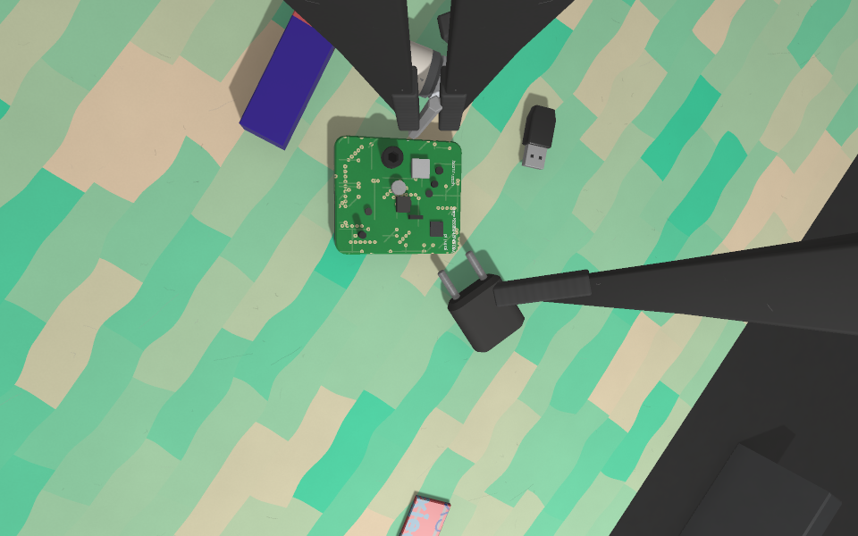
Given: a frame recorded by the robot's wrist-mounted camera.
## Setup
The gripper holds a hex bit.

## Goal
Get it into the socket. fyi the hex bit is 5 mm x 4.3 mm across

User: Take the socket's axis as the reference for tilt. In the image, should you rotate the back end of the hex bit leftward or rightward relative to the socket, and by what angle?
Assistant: Rightward, 6°

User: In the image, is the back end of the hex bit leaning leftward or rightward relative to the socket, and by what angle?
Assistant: Leftward, 6°

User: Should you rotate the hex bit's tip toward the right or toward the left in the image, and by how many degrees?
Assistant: Toward the left, 6°

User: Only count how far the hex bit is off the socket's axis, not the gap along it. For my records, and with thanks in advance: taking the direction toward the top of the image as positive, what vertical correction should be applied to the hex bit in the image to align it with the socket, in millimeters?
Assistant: -7.1 mm

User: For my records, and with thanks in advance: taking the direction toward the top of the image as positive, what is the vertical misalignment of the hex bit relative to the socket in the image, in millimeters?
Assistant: +7.1 mm

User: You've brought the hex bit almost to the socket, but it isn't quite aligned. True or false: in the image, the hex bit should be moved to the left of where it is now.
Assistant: True

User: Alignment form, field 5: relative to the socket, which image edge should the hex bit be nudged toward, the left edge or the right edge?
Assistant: Left edge

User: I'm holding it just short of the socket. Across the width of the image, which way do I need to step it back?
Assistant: To the left.
